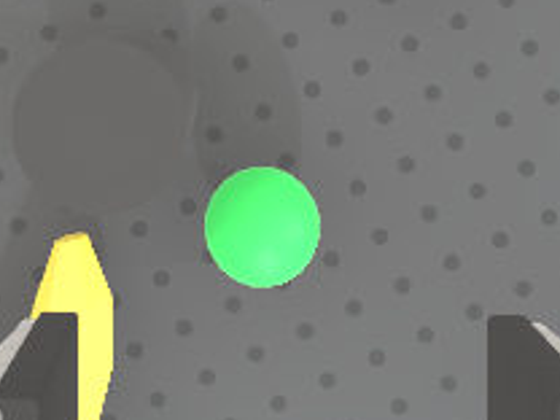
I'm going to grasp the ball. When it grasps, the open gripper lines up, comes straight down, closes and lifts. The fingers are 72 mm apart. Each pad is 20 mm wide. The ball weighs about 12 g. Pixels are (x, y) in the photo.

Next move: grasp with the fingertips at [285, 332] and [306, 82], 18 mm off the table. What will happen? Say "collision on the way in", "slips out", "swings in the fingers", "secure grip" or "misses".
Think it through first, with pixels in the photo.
Way in: clear.
The fingers overlap it by 15 mm from their tips.
Width at the pads: 32 mm
Once gripped, the pads press on it about 10° from head-on.
Weight: about 12 g
Center of mass: [261, 225], 7 mm horizontally from the middle of where it's gripped
The pads can hold that.
Answer: secure grip
